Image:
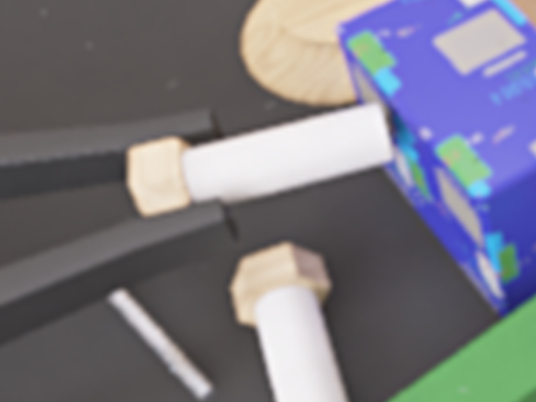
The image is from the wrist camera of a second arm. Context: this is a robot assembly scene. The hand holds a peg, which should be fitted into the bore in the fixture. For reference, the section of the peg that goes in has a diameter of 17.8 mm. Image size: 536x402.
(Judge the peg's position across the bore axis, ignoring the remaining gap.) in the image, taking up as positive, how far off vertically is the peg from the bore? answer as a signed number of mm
+2.8 mm
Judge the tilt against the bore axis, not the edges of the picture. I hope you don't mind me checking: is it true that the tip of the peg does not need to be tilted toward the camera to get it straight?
Yes
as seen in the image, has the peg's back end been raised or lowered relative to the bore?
it's been raised.
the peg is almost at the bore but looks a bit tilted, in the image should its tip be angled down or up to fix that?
its tip should be angled up.
